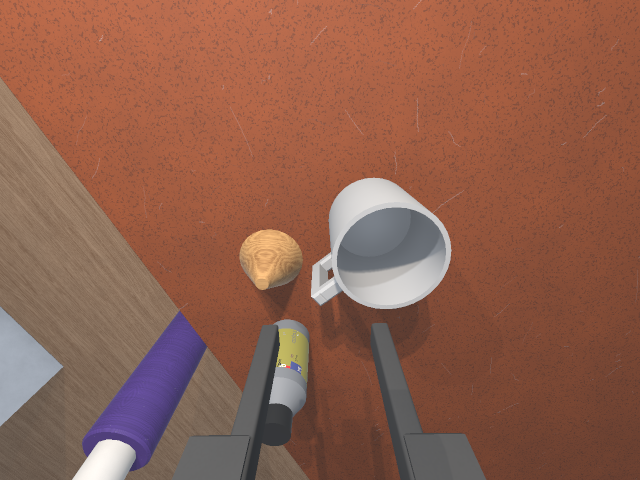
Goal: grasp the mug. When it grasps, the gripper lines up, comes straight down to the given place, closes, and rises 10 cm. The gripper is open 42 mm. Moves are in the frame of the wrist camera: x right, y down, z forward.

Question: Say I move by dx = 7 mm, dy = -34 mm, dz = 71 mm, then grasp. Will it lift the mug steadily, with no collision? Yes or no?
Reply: Yes

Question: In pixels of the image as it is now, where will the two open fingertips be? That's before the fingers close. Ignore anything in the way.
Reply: [303, 253] and [362, 252]

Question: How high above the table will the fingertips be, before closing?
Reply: 78 mm

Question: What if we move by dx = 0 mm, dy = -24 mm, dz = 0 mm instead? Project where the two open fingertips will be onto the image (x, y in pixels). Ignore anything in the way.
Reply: [279, 281] and [370, 280]

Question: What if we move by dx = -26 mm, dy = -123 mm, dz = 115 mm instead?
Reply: [268, 148] and [316, 147]

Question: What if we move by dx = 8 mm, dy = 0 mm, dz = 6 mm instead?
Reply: [297, 329] and [384, 328]

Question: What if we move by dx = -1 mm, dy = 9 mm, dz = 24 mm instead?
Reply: [283, 334] and [360, 333]
